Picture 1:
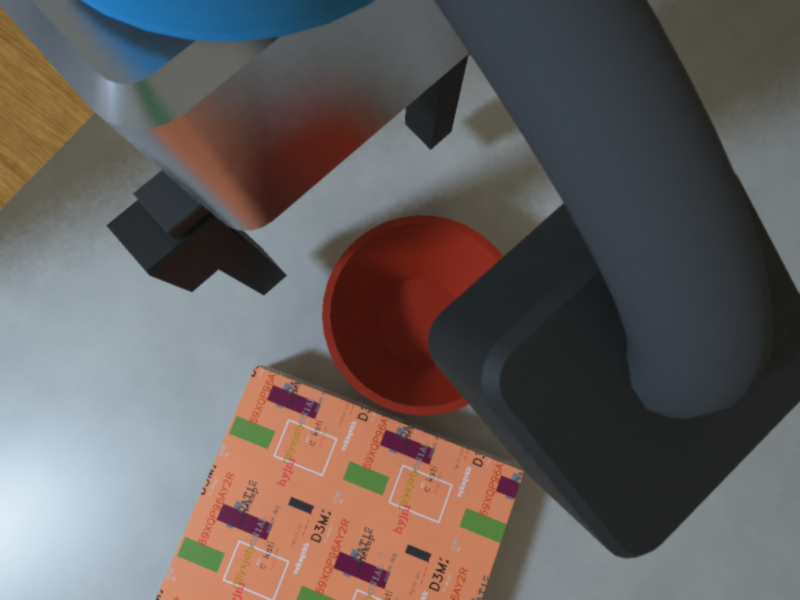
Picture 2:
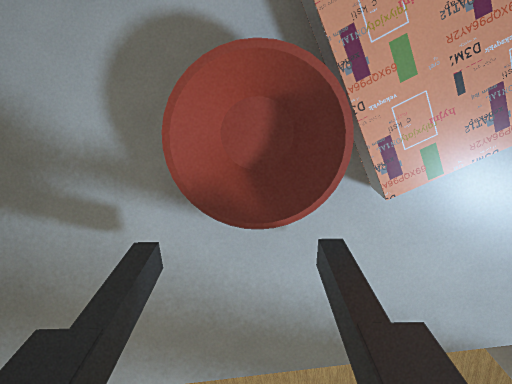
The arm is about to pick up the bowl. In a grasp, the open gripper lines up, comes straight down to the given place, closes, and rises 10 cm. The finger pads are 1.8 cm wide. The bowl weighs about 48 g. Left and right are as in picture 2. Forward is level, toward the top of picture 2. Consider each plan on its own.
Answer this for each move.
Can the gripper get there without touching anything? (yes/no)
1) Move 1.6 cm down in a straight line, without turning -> yes
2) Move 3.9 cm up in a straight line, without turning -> yes
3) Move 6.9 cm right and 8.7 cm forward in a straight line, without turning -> no
